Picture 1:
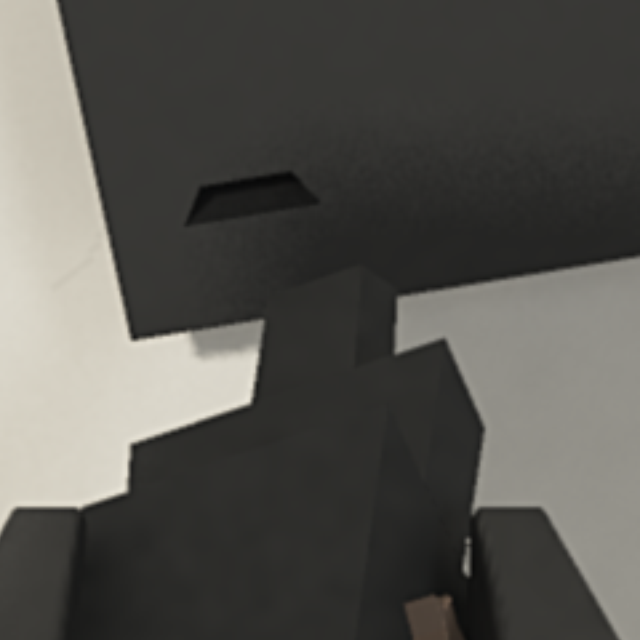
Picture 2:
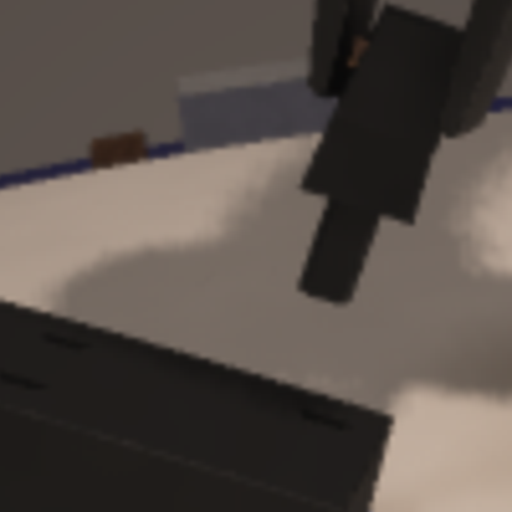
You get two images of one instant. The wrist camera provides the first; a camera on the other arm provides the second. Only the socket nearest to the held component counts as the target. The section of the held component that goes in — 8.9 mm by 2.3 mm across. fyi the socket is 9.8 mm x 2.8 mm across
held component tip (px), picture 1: (322, 295)
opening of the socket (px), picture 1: (249, 196)
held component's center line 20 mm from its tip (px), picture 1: (302, 468)
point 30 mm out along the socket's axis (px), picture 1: (241, 374)
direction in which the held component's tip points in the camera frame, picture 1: [0.08, -0.39, 0.92]
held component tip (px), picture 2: (323, 298)
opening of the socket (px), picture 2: (324, 420)
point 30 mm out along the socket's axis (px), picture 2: (365, 256)
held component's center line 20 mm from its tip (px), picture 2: (364, 183)
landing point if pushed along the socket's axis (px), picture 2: (296, 412)
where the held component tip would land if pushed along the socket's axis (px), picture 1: (317, 179)

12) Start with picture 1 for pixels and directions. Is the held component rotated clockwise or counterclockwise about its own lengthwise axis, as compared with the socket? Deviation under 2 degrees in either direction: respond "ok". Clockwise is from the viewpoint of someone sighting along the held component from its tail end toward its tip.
counterclockwise

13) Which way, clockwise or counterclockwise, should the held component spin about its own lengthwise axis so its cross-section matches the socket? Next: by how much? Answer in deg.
13 degrees clockwise

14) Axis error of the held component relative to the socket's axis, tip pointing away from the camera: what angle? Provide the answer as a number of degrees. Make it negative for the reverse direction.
-5

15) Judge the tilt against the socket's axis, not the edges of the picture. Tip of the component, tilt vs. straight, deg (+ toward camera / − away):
5°

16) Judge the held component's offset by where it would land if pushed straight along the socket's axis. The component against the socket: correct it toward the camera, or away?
away

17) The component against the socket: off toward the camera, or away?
toward the camera
